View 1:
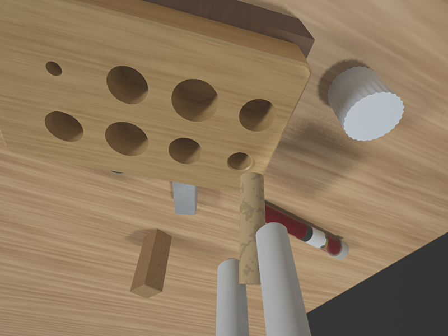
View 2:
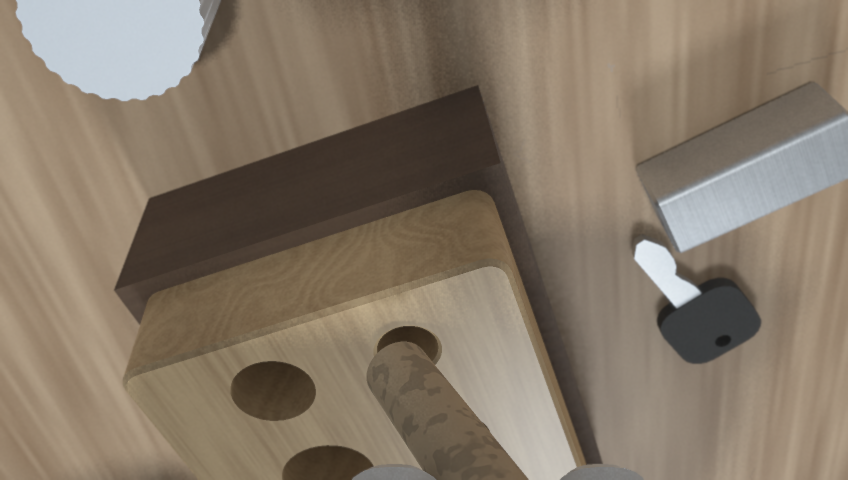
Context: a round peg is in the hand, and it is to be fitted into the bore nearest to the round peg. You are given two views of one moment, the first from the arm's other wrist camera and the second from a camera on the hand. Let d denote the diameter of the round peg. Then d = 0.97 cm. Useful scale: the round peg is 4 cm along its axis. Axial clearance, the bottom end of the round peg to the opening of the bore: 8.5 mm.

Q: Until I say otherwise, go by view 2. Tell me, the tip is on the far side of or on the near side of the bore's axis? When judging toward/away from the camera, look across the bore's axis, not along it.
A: Near side

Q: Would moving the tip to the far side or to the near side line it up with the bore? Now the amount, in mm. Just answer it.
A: Far side, 4.3 mm

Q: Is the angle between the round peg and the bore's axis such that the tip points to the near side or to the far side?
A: Far side

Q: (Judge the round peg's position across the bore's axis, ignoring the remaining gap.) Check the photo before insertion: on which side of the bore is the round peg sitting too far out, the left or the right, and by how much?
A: The left, 1.8 mm

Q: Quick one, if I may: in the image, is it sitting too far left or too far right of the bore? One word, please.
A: left

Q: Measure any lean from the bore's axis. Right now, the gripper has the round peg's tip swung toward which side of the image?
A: Left

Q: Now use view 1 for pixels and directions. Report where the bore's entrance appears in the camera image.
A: [239, 162]

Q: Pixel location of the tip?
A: [251, 177]

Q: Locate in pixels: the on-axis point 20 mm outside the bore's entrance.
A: [241, 197]

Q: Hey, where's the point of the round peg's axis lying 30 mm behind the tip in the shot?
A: [252, 254]

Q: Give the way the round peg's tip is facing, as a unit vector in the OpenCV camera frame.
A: [0.03, -0.90, 0.42]

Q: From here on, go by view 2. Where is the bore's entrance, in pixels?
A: [407, 351]

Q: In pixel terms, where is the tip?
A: [397, 370]

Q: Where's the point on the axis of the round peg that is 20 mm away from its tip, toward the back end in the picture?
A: [455, 449]

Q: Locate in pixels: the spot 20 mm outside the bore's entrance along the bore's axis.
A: [415, 450]

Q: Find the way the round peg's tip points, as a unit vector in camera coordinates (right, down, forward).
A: [-0.40, -0.37, 0.84]

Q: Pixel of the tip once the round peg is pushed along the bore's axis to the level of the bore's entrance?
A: [394, 332]

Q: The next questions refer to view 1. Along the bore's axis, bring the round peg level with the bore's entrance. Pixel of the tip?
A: [250, 163]
